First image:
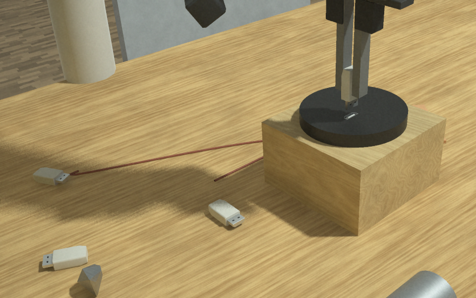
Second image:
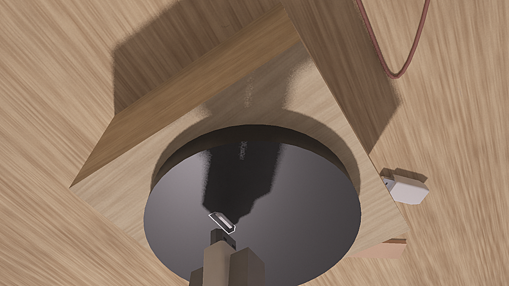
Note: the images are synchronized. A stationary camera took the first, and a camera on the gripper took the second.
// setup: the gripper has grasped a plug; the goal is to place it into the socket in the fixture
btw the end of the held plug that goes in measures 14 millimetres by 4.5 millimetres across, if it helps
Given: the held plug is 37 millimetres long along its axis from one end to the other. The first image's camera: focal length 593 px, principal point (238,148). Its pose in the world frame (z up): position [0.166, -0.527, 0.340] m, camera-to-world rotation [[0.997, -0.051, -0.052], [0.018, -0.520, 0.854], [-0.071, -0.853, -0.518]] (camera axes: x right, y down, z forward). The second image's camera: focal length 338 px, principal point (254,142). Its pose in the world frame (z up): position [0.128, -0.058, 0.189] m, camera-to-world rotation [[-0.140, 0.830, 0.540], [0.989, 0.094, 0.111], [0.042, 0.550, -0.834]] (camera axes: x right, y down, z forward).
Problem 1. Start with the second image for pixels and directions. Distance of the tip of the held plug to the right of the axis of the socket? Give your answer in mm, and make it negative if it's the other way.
1
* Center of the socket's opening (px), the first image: (350,115)
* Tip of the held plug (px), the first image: (350,107)
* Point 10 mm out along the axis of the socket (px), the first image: (350,105)
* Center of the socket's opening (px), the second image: (223,222)
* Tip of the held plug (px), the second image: (224,237)
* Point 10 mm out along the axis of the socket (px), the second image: (222,239)
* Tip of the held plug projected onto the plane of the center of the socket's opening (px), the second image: (225,222)
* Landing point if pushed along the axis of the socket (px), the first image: (350,115)
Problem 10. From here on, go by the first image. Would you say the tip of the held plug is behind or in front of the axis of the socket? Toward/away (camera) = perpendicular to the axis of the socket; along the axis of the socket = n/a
Behind
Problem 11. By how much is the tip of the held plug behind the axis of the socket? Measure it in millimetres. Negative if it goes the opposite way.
1
